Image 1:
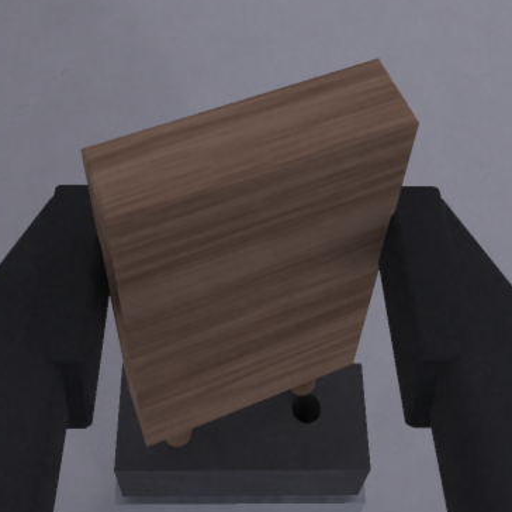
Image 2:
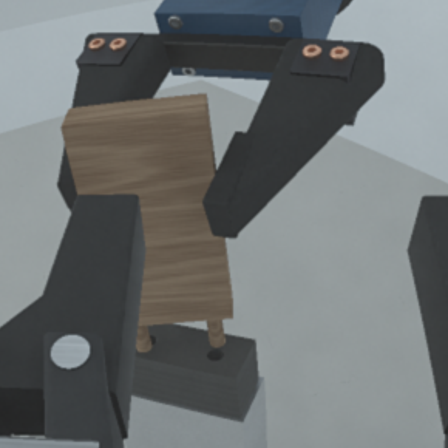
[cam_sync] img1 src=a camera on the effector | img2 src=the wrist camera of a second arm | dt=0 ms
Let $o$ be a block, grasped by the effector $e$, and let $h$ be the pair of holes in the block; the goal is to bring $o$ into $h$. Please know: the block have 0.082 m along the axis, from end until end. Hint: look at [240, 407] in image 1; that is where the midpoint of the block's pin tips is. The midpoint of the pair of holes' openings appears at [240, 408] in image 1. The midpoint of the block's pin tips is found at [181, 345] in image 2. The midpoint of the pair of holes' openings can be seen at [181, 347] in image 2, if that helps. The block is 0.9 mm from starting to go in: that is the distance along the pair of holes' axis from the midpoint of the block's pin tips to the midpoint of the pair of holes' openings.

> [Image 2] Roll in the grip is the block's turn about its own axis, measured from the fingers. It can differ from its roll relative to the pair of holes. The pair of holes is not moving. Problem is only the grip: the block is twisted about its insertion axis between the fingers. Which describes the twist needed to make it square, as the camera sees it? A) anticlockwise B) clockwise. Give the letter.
B
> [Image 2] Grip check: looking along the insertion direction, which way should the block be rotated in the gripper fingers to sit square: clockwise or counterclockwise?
Clockwise
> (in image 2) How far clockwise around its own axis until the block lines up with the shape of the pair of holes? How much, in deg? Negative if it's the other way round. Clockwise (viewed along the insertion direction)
21
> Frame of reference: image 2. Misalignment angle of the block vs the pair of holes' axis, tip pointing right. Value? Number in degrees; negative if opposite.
1
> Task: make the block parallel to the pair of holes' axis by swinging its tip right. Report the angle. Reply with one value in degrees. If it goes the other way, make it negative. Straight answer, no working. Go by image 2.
-1
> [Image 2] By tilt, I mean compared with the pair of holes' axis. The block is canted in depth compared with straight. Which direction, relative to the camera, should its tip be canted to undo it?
Toward the camera
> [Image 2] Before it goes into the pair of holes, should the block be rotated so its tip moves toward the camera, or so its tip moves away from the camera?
It should be rotated so its tip moves toward the camera.
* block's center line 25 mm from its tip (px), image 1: [243, 349]
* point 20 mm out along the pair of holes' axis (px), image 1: [243, 369]
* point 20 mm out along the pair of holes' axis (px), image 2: [172, 298]
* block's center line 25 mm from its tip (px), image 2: [168, 285]
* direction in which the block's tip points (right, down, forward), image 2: [0.10, 0.78, 0.62]
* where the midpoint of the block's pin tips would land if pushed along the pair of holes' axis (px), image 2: [181, 347]
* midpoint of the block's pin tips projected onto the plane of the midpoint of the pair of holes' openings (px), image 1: [240, 408]
